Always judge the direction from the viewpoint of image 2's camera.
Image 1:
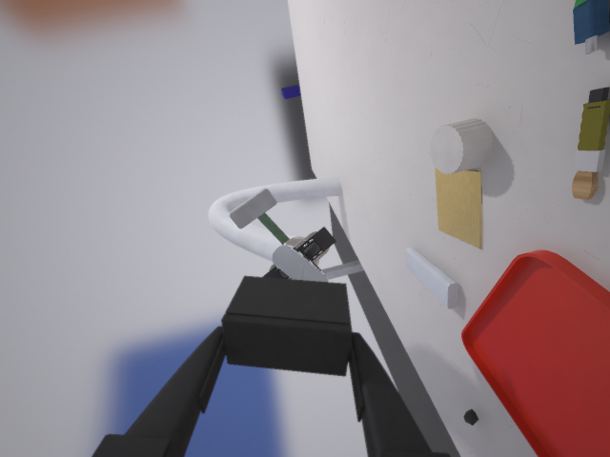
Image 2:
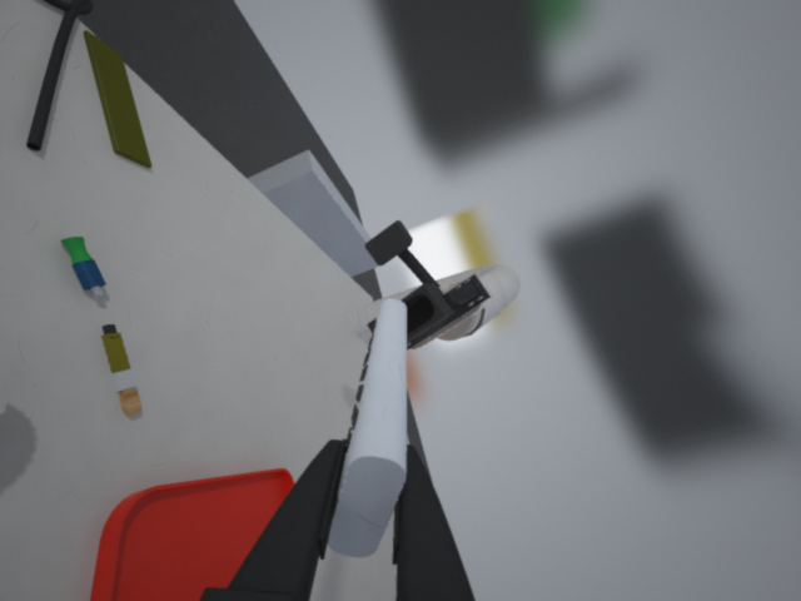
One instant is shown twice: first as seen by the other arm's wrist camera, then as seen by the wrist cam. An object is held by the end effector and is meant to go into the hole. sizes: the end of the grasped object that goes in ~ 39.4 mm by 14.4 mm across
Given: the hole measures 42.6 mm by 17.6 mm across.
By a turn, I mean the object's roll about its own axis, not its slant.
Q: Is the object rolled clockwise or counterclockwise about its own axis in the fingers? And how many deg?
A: 12 degrees clockwise
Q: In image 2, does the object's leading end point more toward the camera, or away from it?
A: Away
